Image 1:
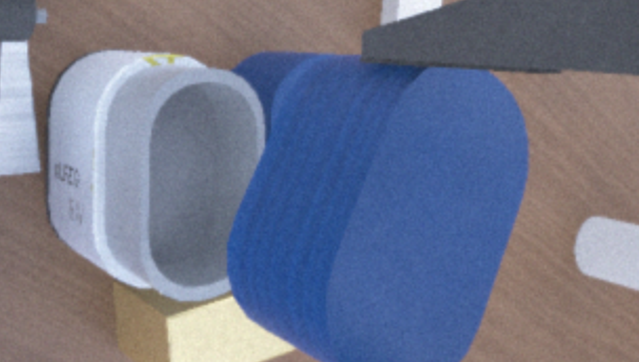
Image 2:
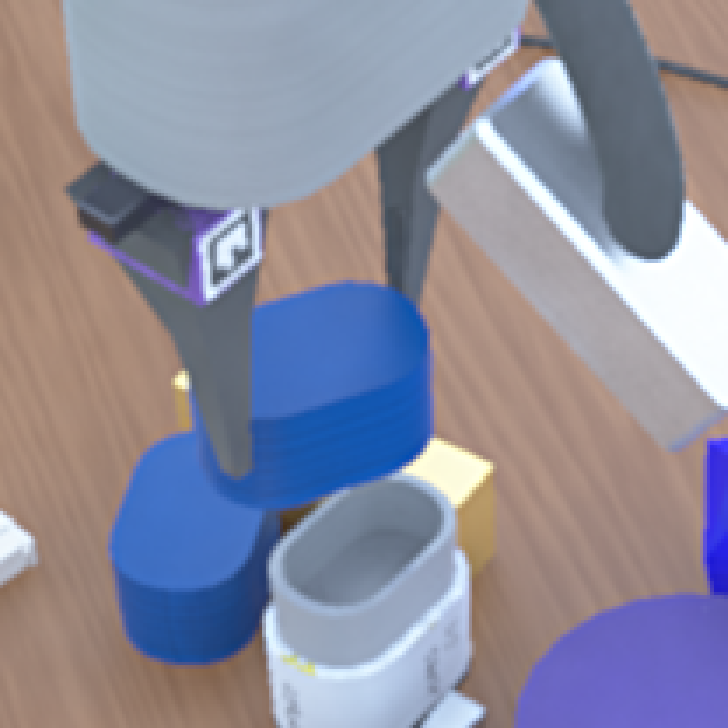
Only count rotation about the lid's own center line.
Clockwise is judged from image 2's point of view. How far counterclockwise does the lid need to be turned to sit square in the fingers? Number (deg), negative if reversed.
+28
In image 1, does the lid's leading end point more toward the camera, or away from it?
away
